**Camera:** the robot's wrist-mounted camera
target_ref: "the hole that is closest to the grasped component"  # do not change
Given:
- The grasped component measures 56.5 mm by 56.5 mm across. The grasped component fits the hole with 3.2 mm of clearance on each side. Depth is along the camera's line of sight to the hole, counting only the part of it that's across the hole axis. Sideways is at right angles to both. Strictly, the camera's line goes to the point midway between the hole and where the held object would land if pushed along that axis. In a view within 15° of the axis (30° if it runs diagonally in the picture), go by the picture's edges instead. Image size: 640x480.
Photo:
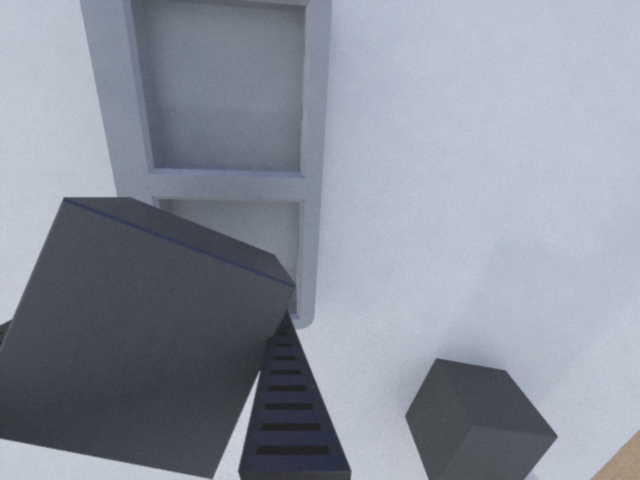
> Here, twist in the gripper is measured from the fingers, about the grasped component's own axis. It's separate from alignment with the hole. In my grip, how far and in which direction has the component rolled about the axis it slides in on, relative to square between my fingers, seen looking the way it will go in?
24° clockwise
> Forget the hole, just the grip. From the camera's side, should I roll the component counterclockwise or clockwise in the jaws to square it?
counterclockwise
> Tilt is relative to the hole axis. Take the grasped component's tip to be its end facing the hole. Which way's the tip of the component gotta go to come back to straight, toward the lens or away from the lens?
Toward
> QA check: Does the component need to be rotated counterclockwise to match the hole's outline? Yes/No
Yes
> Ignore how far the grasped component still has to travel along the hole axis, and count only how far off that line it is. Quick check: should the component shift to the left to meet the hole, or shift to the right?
It should shift to the right.
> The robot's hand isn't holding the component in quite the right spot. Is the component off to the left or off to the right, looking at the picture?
It's off to the left.
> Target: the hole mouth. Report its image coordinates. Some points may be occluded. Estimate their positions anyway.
(233, 263)
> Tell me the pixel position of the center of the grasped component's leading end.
(178, 294)
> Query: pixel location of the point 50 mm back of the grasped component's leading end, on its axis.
(146, 349)
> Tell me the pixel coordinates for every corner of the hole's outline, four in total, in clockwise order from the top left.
(156, 200), (300, 203), (296, 316), (174, 318)
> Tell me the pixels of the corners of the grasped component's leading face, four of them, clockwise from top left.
(133, 199), (271, 255), (219, 377), (74, 337)
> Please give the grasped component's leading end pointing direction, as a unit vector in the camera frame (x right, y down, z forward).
[-0.25, -0.12, 0.96]
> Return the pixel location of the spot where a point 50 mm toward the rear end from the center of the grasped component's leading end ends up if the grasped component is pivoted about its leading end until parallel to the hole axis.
(123, 401)
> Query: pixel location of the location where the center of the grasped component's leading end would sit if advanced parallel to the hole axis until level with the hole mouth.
(197, 256)
